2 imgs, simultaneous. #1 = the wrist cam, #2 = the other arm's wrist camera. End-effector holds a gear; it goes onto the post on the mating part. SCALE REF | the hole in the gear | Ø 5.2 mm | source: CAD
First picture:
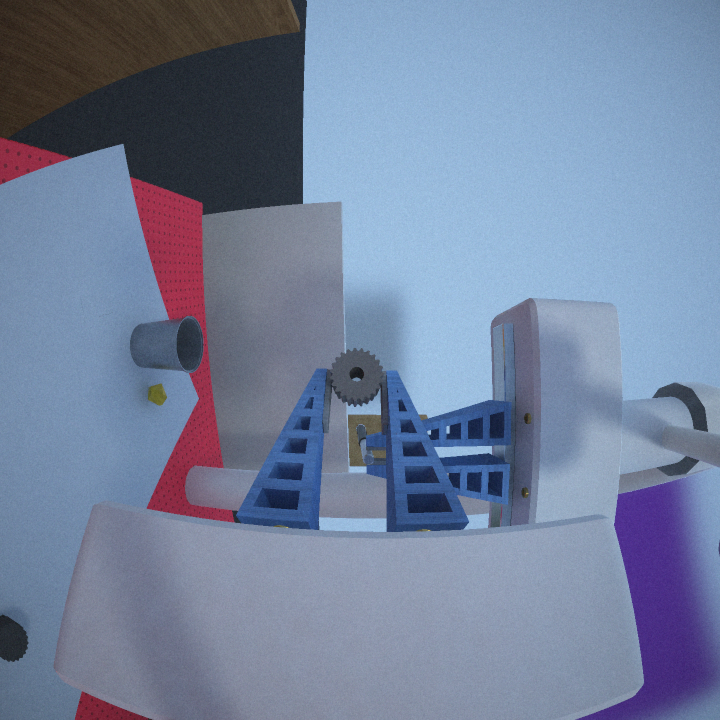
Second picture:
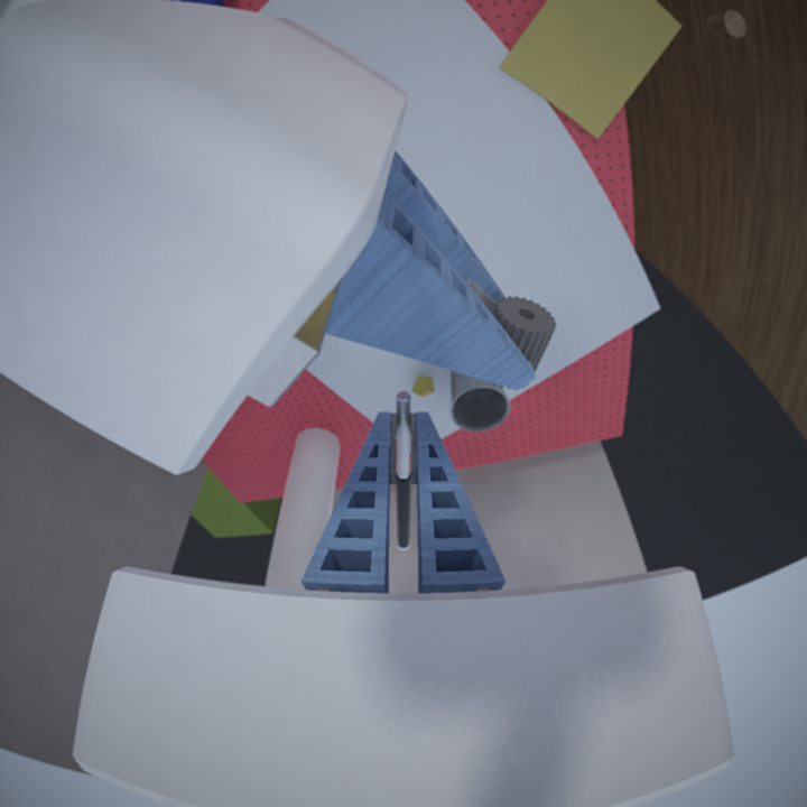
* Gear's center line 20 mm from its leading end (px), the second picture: (524, 320)
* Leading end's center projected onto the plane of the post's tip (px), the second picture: (500, 384)
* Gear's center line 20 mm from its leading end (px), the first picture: (356, 375)
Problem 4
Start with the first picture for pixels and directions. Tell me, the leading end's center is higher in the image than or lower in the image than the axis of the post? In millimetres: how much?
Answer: Higher, 34 mm
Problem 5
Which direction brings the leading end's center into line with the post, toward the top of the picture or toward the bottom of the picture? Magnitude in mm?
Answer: Down, 34 mm
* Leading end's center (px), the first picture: (356, 383)
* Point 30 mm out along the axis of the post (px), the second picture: (403, 321)
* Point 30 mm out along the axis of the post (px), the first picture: (372, 475)
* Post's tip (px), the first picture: (368, 459)
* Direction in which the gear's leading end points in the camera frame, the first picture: [-0.01, 0.22, 0.98]
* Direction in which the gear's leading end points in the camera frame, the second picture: [-0.15, 0.67, 0.72]
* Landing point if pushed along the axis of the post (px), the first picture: (356, 383)
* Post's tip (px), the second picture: (403, 395)
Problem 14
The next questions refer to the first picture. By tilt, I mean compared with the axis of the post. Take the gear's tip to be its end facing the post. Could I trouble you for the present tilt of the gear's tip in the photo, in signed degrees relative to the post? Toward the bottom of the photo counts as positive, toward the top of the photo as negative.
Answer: +9°
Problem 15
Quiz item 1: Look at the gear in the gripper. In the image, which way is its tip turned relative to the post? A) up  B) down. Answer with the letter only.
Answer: B
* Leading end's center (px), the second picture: (504, 368)
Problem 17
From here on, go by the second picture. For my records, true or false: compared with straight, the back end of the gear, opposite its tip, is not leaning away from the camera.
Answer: False
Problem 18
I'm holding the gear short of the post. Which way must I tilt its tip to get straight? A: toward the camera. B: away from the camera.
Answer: B
